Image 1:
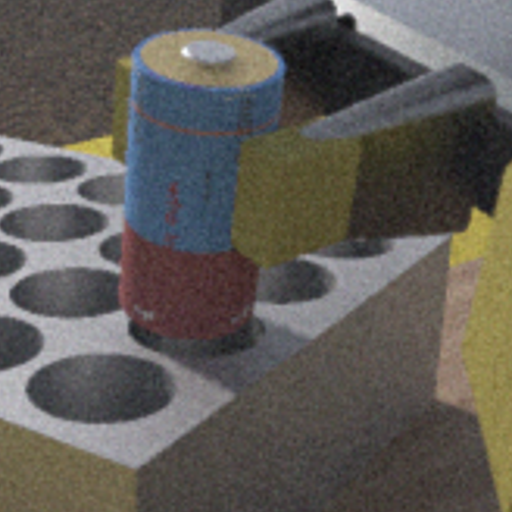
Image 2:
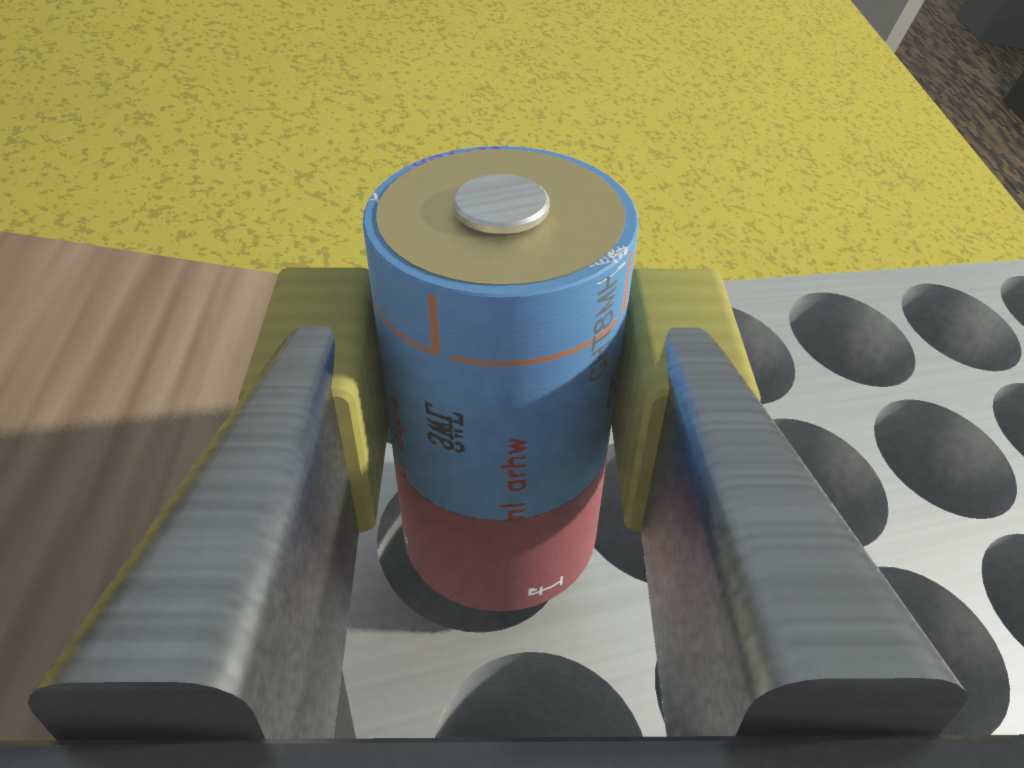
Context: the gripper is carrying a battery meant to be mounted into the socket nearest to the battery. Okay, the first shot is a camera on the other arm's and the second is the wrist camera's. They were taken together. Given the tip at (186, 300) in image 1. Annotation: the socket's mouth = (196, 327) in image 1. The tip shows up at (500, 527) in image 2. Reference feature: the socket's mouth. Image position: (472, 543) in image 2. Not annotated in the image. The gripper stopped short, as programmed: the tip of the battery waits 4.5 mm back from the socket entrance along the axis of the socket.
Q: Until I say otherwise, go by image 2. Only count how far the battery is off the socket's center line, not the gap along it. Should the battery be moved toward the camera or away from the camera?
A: toward the camera
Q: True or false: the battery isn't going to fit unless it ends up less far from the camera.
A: True
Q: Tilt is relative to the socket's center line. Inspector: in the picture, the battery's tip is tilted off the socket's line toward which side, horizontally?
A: Right
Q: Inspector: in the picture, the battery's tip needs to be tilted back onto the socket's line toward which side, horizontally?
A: Left
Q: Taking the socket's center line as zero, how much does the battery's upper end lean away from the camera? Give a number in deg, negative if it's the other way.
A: 1
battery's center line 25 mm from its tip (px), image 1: (197, 185)
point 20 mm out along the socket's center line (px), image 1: (198, 228)
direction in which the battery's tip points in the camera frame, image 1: [-0.06, 0.81, 0.58]
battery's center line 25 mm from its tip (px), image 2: (500, 397)
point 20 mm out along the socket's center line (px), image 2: (500, 457)
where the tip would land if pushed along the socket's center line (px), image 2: (493, 545)
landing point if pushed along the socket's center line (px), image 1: (186, 322)
